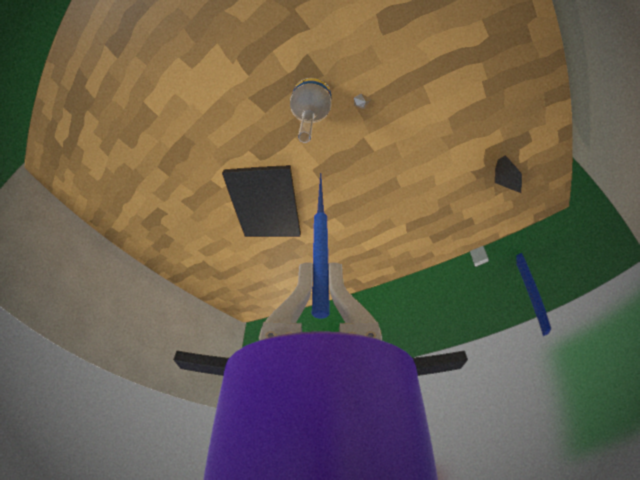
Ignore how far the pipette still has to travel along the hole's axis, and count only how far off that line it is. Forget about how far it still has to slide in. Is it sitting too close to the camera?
No
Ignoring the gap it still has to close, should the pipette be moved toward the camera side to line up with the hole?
Yes
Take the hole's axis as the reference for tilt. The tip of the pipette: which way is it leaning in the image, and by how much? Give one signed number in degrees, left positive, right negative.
2°
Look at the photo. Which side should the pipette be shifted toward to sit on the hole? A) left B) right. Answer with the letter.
A
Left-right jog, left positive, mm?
17.9 mm
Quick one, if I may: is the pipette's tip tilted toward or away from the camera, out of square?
Away
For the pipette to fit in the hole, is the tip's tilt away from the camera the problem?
Yes
